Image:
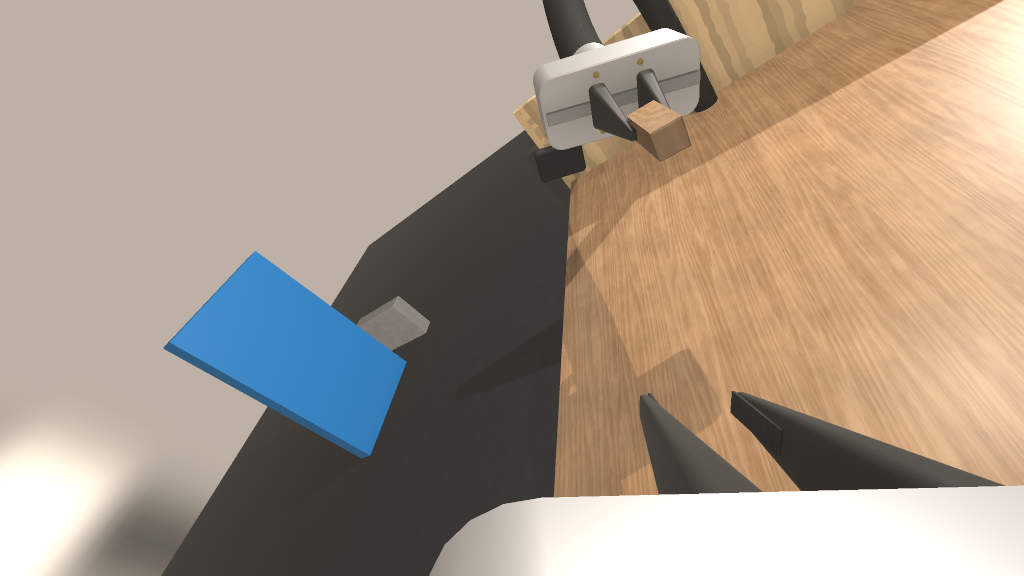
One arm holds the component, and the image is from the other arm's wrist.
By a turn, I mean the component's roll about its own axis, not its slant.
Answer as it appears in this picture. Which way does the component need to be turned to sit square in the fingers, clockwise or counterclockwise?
clockwise
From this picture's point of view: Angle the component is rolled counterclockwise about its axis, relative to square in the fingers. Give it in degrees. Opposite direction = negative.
15
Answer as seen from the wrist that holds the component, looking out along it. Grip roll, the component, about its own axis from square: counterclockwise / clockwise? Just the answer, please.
clockwise
